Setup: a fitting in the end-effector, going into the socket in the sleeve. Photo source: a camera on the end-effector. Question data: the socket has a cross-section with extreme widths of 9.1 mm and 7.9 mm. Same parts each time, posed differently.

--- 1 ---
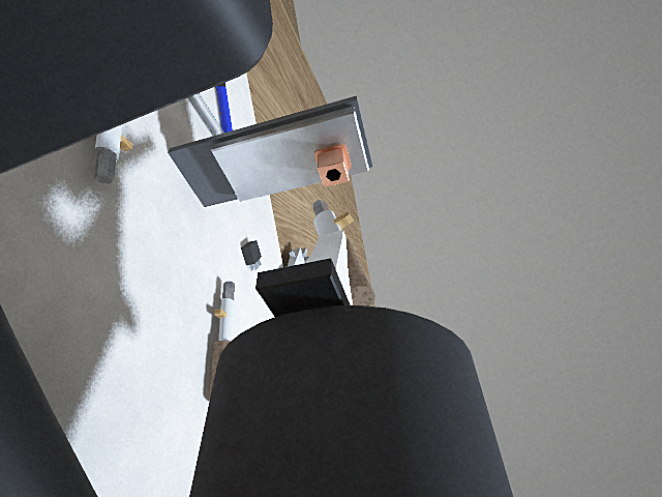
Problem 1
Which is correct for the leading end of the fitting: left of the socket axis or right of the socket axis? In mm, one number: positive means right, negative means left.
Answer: -7.7
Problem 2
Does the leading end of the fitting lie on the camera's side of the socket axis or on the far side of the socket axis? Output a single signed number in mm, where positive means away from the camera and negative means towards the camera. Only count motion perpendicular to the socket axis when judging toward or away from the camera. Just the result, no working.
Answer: +2.8
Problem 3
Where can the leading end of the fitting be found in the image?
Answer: [319, 205]
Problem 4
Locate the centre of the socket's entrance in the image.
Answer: [333, 175]

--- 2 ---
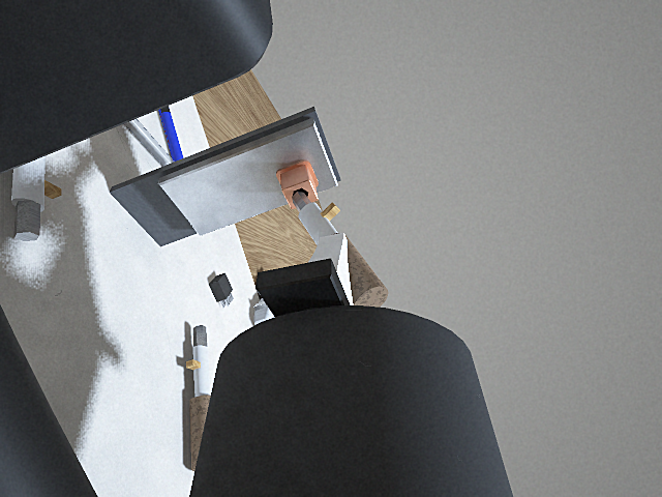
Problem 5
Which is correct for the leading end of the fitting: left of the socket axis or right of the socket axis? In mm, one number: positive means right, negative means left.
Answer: -1.2
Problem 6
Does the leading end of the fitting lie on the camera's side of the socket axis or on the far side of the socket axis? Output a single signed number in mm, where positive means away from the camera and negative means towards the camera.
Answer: +0.3
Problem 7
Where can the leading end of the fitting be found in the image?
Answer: [298, 197]
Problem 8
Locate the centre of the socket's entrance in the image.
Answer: [300, 195]

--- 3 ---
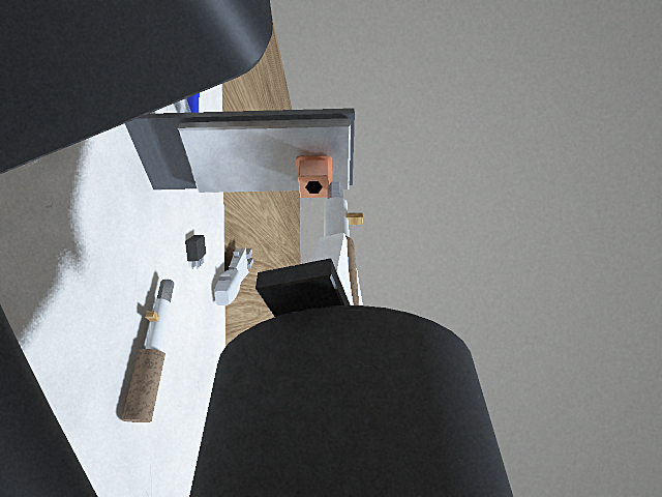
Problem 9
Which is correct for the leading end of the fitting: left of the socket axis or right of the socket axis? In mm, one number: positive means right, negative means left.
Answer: +10.9
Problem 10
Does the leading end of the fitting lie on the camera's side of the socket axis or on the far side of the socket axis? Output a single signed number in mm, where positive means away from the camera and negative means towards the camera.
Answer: -1.0
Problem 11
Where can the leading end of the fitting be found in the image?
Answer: [335, 186]
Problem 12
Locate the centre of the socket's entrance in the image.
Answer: [313, 187]

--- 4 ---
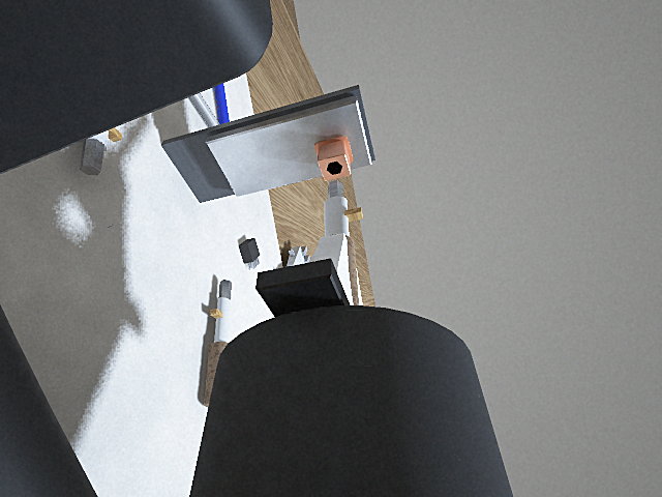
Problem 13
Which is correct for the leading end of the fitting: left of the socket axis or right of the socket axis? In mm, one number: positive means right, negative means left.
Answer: 0.0
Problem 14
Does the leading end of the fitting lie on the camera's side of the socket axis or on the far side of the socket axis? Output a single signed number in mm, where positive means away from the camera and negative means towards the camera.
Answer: 0.0
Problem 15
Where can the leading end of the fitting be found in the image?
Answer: [335, 185]
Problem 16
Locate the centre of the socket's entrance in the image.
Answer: [334, 168]

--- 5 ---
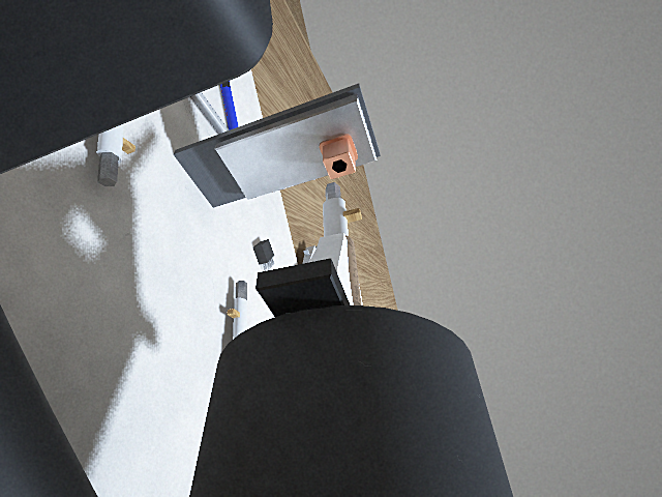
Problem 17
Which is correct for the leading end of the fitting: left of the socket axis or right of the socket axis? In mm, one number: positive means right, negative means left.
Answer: -4.1
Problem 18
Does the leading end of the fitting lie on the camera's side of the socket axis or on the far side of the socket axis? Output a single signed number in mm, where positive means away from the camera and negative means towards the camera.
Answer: -0.9
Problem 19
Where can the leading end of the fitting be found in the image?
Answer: [332, 187]
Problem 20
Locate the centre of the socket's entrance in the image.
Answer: [339, 166]

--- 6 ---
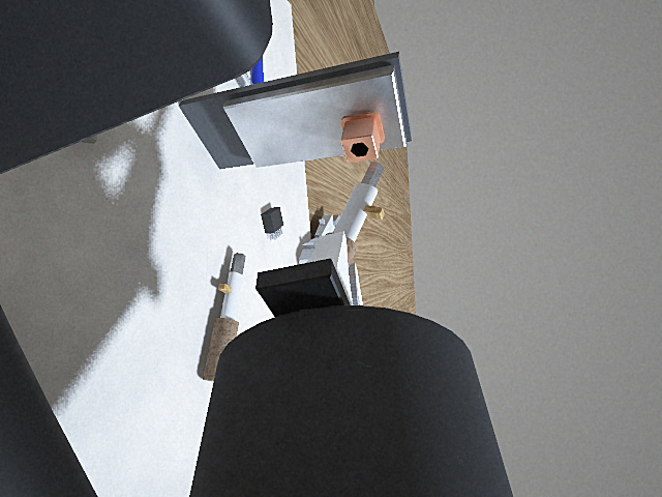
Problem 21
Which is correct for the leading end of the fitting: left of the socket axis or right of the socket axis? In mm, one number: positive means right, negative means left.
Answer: +9.1
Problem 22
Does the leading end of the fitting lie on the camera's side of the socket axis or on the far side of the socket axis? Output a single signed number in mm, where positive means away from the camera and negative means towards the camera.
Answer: +3.5
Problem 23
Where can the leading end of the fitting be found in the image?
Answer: [376, 166]
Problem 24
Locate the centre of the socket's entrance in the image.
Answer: [359, 149]

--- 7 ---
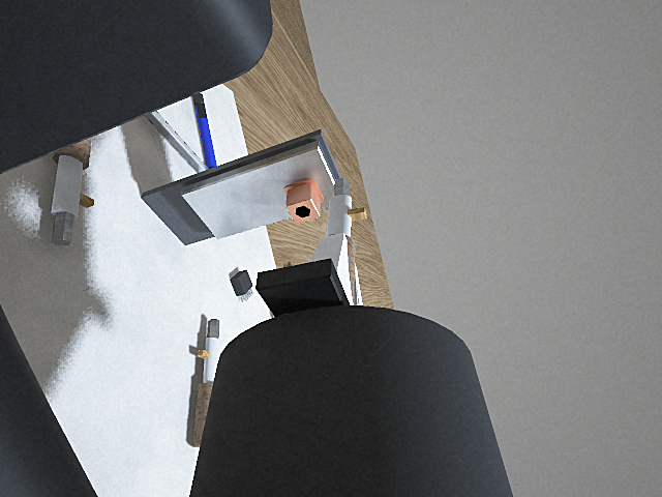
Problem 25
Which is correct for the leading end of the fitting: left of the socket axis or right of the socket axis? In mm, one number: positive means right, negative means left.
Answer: +20.2
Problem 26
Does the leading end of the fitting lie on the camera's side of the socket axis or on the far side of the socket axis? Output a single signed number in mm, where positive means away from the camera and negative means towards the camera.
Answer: -20.8
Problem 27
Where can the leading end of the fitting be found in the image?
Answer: [341, 183]
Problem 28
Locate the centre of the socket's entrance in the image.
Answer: [302, 211]

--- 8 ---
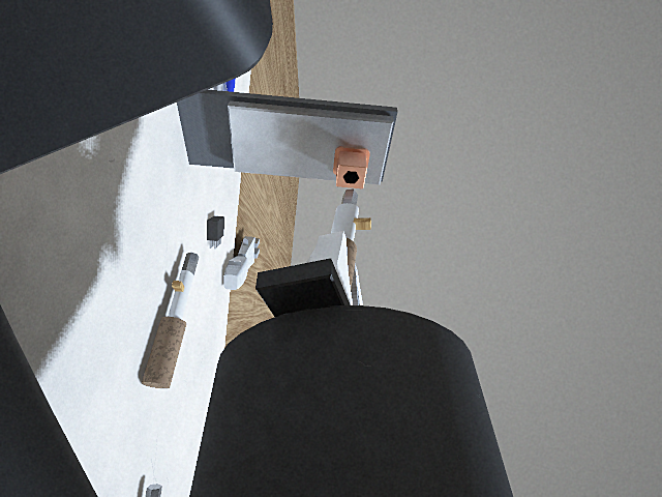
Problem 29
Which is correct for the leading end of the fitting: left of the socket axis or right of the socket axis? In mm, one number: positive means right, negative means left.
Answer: -0.3
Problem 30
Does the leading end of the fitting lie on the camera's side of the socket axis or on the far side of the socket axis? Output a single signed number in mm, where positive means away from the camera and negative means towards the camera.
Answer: +2.2
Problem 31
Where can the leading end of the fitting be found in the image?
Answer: [350, 194]
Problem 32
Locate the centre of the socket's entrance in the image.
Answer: [351, 177]
